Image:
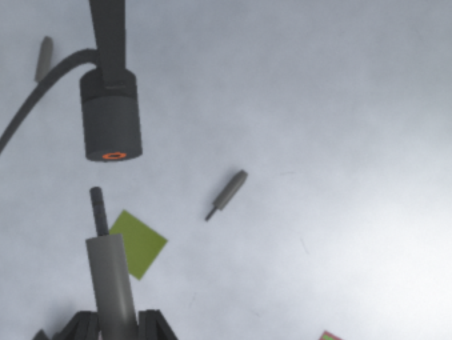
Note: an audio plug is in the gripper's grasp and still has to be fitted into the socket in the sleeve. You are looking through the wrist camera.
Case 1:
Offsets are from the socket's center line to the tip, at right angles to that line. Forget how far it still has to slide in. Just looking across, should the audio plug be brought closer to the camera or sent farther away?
farther away

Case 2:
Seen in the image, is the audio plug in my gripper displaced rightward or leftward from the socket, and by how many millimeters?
Leftward, 6 mm

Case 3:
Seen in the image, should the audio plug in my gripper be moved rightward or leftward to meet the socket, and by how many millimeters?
Rightward, 6 mm

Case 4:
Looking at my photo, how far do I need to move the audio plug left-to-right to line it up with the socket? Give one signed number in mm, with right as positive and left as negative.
+6 mm

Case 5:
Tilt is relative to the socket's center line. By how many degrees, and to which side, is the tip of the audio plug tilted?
5° to the left

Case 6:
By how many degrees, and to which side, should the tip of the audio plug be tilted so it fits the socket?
5° to the right

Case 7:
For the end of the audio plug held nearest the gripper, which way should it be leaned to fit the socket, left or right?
left
